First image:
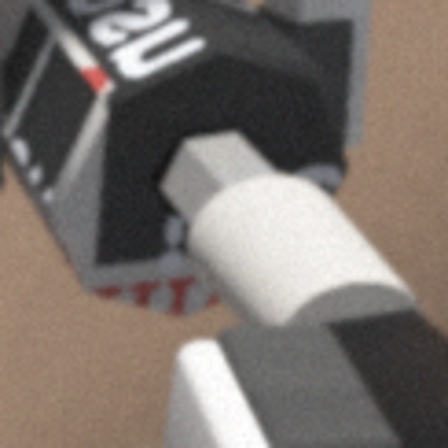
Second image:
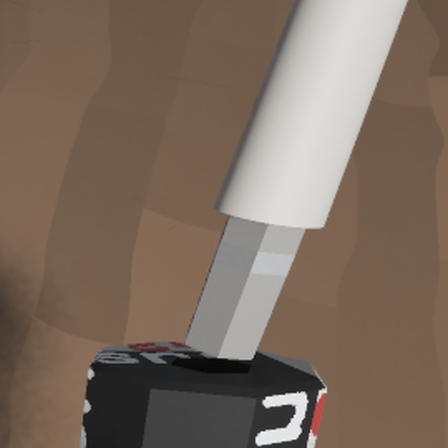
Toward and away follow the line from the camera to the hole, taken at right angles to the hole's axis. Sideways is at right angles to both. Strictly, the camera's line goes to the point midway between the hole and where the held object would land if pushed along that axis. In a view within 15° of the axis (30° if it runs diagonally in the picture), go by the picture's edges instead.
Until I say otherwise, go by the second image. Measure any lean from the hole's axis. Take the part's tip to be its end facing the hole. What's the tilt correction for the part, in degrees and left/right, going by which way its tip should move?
10° right
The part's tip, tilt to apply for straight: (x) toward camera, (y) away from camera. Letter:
x
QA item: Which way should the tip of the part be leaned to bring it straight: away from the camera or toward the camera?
The tip should be leaned 6° toward the camera.
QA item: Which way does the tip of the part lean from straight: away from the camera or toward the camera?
The tip leans 6° away from the camera.
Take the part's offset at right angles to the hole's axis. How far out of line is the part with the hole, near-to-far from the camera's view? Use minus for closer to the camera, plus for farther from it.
-1 mm
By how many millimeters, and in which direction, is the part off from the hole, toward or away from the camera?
1 mm toward the camera
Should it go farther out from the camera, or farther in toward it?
Farther out from the camera, 1 mm.
